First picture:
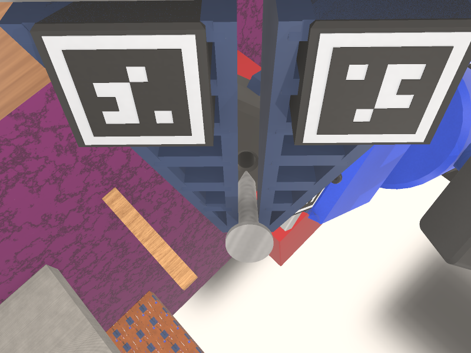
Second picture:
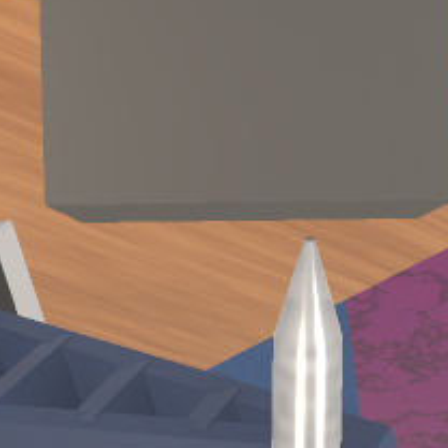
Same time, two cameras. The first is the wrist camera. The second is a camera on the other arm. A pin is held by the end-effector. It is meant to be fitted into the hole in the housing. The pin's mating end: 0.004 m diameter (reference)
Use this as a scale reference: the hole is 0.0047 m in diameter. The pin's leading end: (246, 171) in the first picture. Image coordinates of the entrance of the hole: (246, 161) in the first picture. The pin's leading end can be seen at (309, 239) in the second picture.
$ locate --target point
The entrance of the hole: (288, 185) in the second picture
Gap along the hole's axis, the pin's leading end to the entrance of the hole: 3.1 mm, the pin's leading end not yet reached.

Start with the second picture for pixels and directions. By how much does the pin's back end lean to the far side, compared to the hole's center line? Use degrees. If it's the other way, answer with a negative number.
0

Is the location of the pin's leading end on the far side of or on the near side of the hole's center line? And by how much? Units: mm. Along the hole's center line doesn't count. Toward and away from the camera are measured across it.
0 mm
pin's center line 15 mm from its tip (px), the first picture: (247, 205)
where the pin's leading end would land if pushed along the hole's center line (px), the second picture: (309, 188)
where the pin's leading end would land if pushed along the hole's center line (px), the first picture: (245, 165)

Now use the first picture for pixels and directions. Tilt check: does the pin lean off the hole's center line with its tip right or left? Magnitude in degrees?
0°
